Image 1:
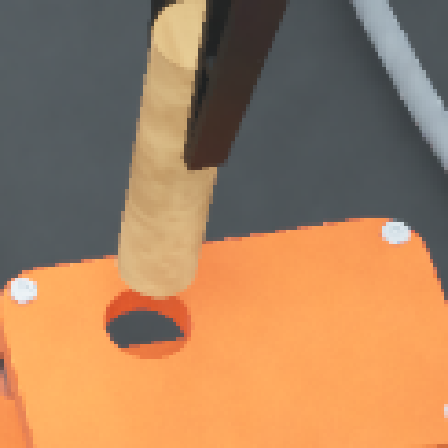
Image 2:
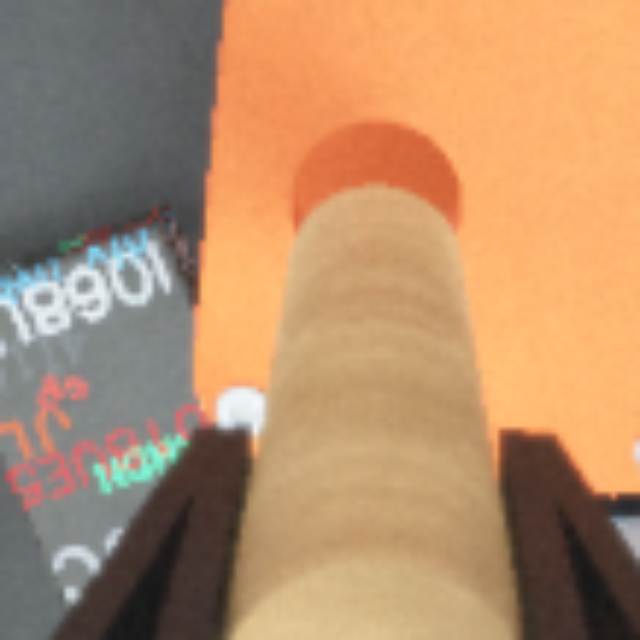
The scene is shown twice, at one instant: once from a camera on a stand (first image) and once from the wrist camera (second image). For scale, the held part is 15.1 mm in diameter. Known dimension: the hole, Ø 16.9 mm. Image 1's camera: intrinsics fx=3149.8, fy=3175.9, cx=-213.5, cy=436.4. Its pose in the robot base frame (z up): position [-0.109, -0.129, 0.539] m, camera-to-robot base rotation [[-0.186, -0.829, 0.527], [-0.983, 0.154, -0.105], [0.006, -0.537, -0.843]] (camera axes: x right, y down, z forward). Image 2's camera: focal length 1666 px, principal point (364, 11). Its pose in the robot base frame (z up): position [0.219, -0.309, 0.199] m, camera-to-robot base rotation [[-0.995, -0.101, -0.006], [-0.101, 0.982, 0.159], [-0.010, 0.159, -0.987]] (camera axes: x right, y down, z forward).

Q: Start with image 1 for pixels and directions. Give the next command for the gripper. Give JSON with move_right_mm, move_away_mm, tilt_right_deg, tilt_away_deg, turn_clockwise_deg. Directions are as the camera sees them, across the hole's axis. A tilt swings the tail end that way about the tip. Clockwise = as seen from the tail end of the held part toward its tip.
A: {"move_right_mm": 0.4, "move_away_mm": 0.2, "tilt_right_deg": 0, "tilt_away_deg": 0, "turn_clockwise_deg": 0}
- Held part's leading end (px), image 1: (156, 264)
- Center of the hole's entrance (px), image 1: (148, 322)
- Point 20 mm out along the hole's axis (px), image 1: (159, 261)
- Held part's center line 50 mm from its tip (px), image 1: (186, 95)
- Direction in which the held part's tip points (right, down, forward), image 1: [-0.01, 0.54, 0.84]
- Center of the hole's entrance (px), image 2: (376, 204)
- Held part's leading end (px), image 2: (375, 270)
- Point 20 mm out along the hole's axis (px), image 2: (375, 268)
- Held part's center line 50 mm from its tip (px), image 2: (373, 546)
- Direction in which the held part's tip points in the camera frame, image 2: [0.01, -0.16, 0.99]
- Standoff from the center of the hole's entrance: 19.3 mm
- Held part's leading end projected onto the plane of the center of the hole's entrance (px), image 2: (376, 208)
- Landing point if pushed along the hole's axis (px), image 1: (146, 323)
